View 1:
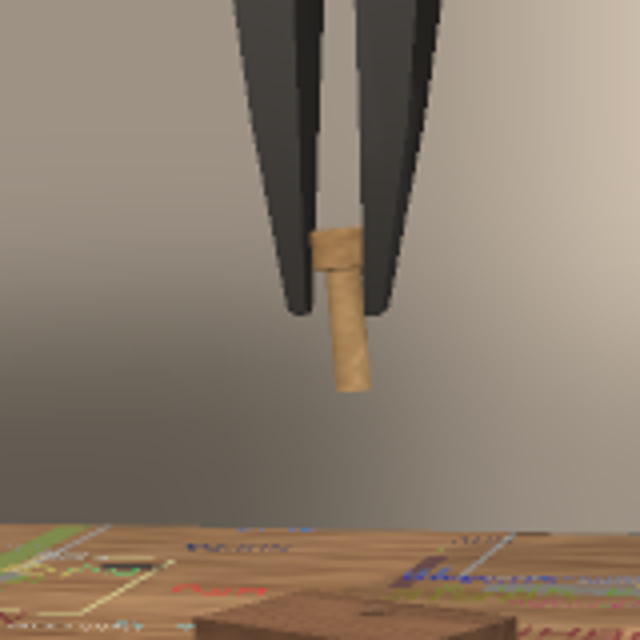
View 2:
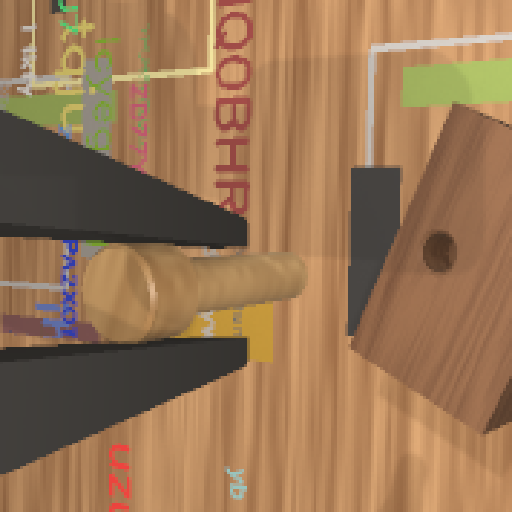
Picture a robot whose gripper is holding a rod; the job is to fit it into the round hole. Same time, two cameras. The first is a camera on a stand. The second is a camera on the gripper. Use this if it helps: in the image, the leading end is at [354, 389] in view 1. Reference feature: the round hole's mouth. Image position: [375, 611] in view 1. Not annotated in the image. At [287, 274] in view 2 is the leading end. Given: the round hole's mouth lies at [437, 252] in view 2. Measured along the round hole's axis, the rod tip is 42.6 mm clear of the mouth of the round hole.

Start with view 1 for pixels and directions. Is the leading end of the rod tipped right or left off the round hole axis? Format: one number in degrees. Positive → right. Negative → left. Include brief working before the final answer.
Leading end at [354, 389]
30 mm back along its center line: [340, 230]
If it were straight, that would be at [350, 230]
The difference has a component of 9.8 px left
At about 5.3 px/mm, that's 9.8 / 5.3 = 1.8 mm
Its rear end leans asin(1.8 / 30) = 3° that way, so its leading end points right
=> 3
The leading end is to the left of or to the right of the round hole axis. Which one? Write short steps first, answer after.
Leading end at [354, 389], round hole at [375, 611]
Gap along the axis ≈ 42.6 mm
Pushed straight in, it lands at [359, 608]
Its miss has a component of 16.3 px left
Scale that way ≈ 5.13 px/mm
Offset = 16.3 / 5.13 = 3.2 mm
=> left
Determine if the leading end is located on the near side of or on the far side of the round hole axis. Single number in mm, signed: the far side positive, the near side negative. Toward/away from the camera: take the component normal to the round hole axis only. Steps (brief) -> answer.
View 1: leading end at [354, 389], round hole at [375, 611]
View 2: leading end at [287, 274], round hole at [437, 252]
Let g be the gap along the axis, d the offset away from view 1's camera, and s the offset to the right in view 1
s ≈ -3.2 mm
In view 1 it looks 42.3 mm out along the axis: 0.98 g + 0.2 d = 42.3
In view 2 it looks 21.7 mm out along the axis: 0.47 g + 0.85 d + 0.23 s = 21.7
Solving: g = 42.6 mm, d = 2.9 mm
=> 2.9
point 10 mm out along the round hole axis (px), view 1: [374, 560]
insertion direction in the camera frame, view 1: [0.04, 0.96, 0.28]
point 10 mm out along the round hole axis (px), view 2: [411, 252]
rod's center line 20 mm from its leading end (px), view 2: [184, 287]
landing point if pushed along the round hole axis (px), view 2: [427, 272]
